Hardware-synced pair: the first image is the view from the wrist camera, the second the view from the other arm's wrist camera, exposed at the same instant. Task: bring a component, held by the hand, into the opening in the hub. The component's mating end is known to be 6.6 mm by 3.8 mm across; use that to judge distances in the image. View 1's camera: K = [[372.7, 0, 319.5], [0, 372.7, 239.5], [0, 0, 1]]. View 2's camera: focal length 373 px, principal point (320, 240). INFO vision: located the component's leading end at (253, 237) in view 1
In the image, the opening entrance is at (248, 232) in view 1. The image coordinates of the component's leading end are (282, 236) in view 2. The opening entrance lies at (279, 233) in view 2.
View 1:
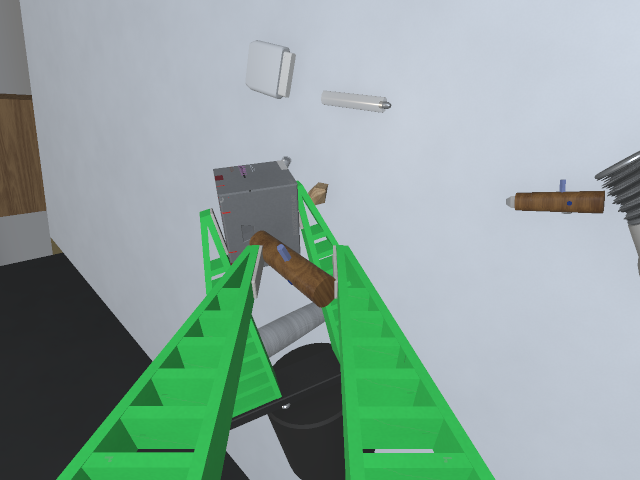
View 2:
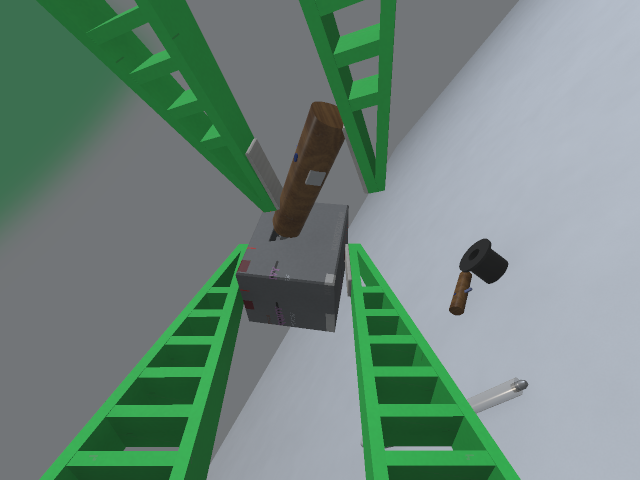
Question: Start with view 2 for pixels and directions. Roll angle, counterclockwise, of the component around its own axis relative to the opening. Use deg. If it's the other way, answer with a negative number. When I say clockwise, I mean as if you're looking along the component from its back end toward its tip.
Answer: 23
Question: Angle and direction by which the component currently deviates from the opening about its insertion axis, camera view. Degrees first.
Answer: 23° counterclockwise
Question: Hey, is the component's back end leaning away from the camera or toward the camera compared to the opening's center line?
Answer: Toward
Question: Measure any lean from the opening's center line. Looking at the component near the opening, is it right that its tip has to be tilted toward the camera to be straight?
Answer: Yes
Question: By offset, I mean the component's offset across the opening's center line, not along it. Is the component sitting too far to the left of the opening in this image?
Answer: No
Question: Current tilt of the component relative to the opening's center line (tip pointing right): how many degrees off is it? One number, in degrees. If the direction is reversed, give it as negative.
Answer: -21
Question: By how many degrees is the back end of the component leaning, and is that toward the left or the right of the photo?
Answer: 21°, toward the right.
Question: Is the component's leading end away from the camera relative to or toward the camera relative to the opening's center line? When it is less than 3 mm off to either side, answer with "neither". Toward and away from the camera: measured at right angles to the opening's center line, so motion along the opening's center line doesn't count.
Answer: neither
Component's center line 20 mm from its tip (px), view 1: (282, 259)
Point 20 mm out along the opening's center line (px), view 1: (257, 262)
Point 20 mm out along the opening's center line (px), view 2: (271, 182)
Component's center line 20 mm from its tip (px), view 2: (301, 189)
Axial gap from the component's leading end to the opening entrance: 0.6 mm
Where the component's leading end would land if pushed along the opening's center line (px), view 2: (282, 238)
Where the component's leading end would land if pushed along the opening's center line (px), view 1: (253, 236)
